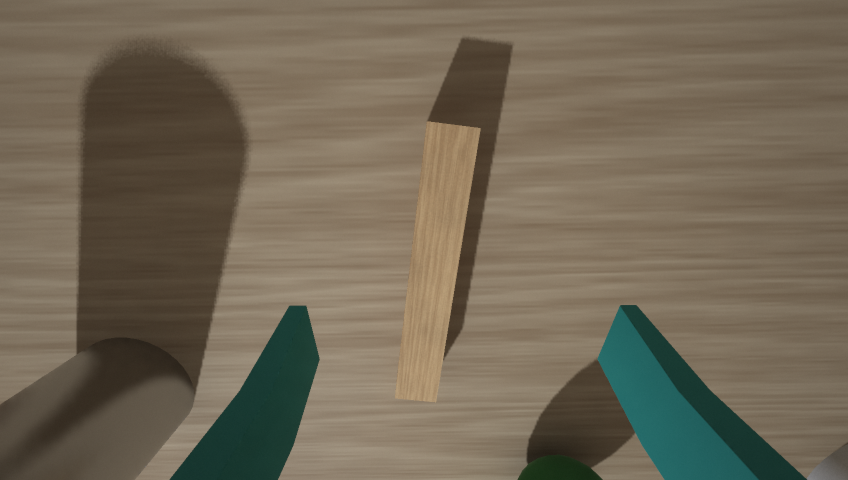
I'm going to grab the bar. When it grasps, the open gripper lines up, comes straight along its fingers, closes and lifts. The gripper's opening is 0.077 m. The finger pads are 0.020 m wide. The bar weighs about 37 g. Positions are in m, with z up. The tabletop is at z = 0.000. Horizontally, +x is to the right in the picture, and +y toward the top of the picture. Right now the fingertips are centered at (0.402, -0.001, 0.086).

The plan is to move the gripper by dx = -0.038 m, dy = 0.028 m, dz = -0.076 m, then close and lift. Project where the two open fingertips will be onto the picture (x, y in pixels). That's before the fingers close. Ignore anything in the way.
(273, 182) and (445, 182)

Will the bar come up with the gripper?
No.

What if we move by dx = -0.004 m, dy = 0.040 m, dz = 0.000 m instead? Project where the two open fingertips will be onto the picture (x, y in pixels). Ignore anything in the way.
(279, 179) and (620, 179)

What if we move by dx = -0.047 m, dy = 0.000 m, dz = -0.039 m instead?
(218, 274) and (427, 274)
